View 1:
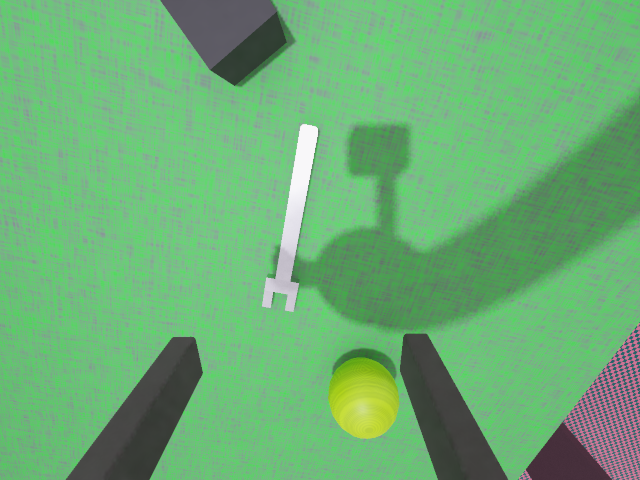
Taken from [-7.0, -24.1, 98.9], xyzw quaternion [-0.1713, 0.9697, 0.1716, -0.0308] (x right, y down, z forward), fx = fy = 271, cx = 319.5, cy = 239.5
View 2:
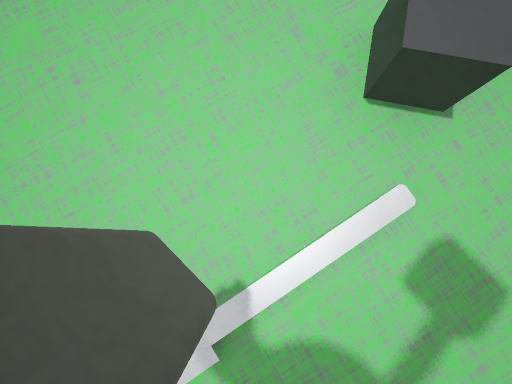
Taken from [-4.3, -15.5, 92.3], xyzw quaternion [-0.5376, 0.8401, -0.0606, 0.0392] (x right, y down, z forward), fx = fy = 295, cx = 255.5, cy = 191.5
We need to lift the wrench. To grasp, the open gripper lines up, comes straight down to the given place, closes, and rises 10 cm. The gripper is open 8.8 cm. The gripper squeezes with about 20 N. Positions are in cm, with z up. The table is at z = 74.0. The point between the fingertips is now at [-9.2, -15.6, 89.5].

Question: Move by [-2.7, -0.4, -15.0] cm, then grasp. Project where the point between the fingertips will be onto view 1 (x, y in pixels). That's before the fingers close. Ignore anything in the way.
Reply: [338, 243]

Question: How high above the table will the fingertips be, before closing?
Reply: 0.5 cm

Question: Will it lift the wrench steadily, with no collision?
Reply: No

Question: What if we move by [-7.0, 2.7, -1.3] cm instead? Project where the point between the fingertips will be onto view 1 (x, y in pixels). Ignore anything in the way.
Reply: [408, 408]

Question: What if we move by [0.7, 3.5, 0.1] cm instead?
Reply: [263, 406]

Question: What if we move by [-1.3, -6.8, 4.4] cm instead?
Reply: [452, 283]

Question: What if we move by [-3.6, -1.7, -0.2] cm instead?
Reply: [390, 343]
